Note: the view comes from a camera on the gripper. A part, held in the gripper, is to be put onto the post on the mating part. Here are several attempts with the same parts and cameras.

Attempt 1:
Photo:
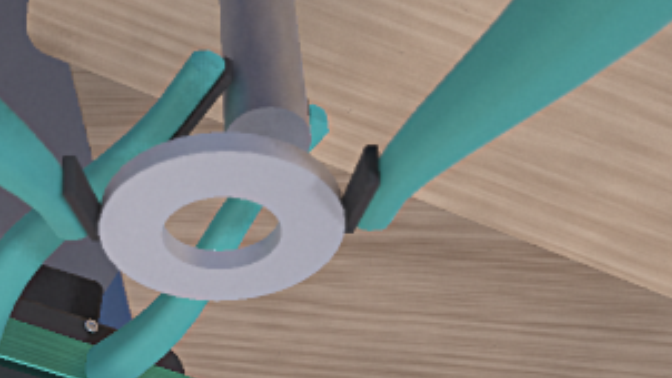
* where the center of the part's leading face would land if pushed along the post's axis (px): (219,145)
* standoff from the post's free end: 20.1 mm

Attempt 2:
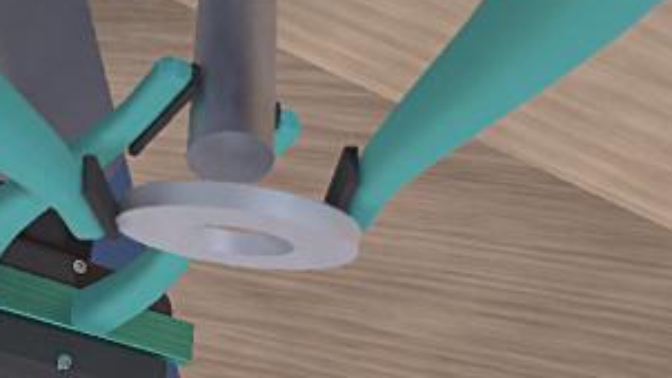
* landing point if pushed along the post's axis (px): (241,151)
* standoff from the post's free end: 15.9 mm

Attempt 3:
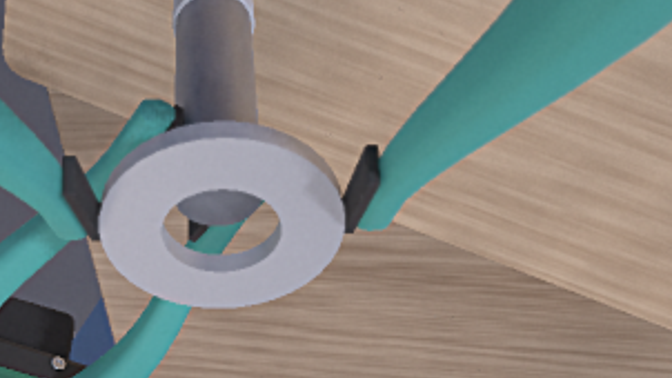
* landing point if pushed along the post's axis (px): (220,190)
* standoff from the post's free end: 7.0 mm
